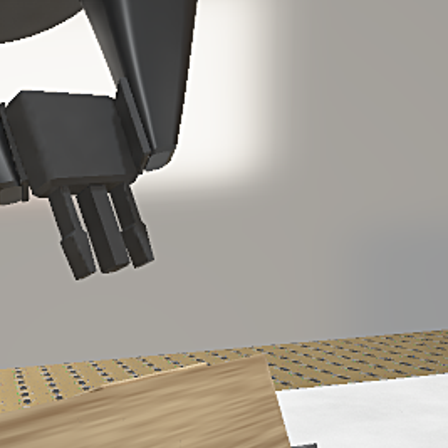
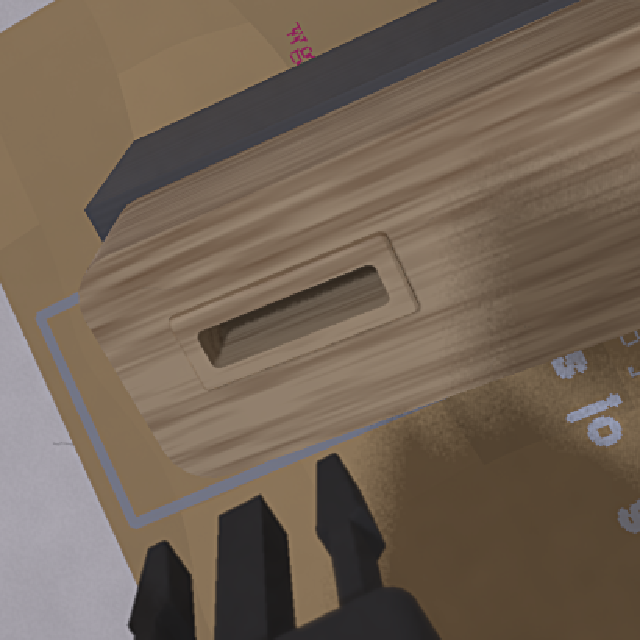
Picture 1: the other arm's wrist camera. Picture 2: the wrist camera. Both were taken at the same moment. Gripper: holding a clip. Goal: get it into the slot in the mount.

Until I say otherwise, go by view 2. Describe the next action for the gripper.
Tilt the clip's back end 4° left and 5° to the far side, pivoting on its tip. Roll it 4° clockwise, as seen from its back end. Move the clip 2.6 mm right and 7.6 mm to the near side. Then slide it straight in.

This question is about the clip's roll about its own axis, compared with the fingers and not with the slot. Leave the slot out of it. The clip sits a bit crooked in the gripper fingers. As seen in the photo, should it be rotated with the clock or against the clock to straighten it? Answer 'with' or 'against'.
with

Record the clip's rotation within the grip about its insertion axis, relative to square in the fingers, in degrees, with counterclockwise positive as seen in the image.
+31°
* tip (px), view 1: [116, 269]
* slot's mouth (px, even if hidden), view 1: [141, 378]
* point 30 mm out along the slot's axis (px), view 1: [100, 230]
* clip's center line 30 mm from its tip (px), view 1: [69, 129]
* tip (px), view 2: [253, 521]
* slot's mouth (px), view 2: [291, 318]
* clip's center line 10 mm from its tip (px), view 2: [255, 606]
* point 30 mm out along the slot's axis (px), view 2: [285, 505]
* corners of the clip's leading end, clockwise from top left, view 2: [145, 549], [336, 451], [362, 493], [173, 588]
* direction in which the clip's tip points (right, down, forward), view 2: [0.00, -0.24, 0.97]
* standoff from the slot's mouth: 23.7 mm
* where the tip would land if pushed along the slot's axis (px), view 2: [265, 373]
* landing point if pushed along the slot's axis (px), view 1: [146, 379]
